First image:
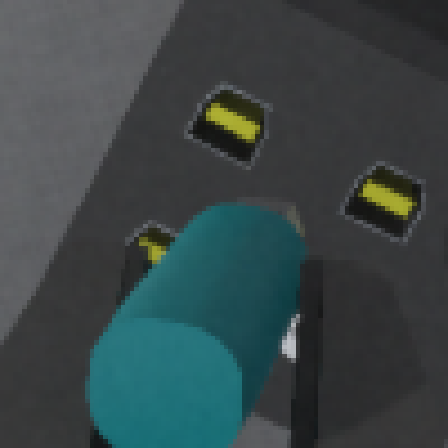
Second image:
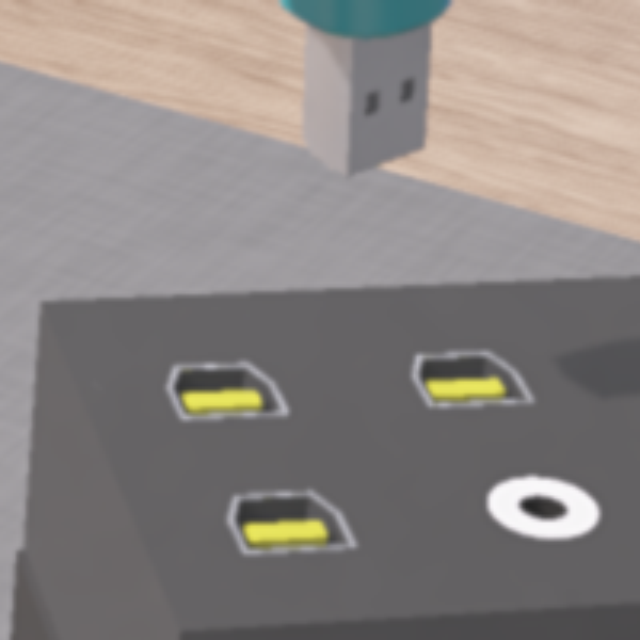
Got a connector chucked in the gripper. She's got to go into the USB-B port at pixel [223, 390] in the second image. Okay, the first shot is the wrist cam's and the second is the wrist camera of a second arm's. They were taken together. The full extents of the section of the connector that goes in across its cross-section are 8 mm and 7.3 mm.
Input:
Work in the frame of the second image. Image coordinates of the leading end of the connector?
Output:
[357, 148]
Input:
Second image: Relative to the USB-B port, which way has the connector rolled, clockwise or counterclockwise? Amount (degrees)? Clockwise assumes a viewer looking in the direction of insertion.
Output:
Counterclockwise, 23 degrees
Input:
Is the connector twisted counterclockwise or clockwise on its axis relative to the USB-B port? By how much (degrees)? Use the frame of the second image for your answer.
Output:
Counterclockwise, 23 degrees
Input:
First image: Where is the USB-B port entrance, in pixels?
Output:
[231, 123]
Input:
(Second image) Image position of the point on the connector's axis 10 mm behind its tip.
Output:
[362, 27]
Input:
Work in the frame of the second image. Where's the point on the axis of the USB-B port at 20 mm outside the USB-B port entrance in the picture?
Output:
[248, 167]
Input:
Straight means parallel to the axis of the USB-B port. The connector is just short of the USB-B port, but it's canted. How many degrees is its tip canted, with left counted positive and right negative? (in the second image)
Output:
-5°
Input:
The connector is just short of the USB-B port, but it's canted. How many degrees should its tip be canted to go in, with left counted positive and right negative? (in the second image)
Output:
+5°
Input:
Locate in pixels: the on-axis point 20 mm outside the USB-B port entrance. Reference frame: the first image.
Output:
[209, 171]
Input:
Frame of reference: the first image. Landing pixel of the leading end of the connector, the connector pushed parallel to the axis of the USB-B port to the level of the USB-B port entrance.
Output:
[282, 168]
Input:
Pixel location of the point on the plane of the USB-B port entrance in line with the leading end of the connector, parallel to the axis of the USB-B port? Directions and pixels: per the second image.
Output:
[323, 399]
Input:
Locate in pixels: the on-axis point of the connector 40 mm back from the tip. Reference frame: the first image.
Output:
[173, 379]
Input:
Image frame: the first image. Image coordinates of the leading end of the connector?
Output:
[265, 230]
